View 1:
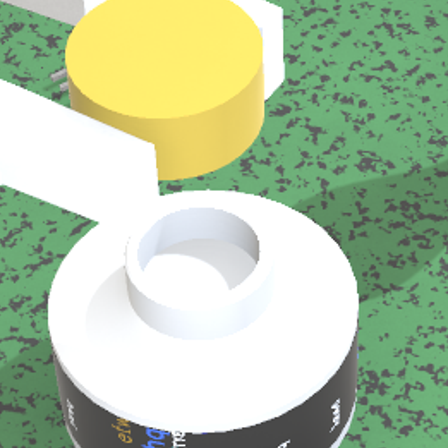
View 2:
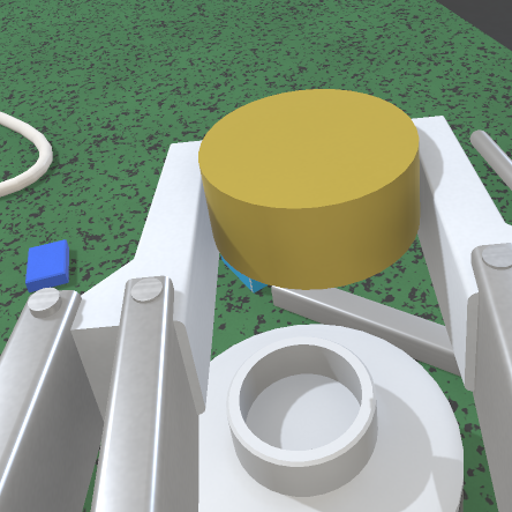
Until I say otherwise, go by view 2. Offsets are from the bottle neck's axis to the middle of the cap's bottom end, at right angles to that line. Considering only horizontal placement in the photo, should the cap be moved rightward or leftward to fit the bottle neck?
It should be moved leftward.
